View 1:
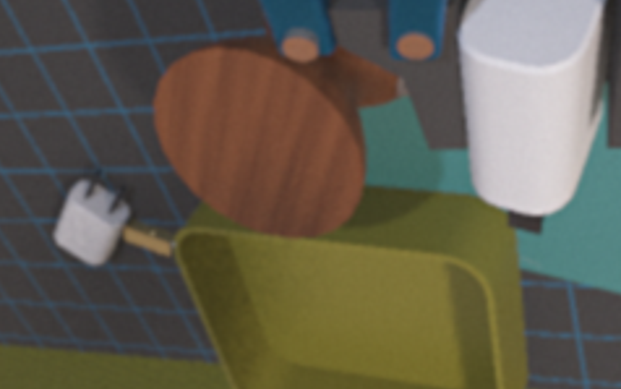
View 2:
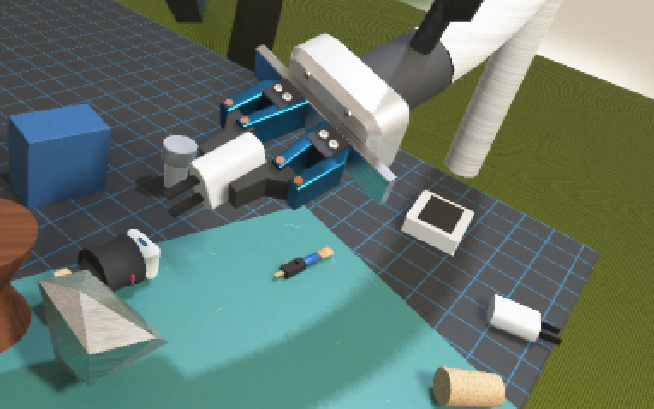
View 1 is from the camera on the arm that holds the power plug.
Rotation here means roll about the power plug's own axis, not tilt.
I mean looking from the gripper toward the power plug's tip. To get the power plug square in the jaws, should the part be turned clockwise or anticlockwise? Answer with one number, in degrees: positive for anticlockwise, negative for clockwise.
17
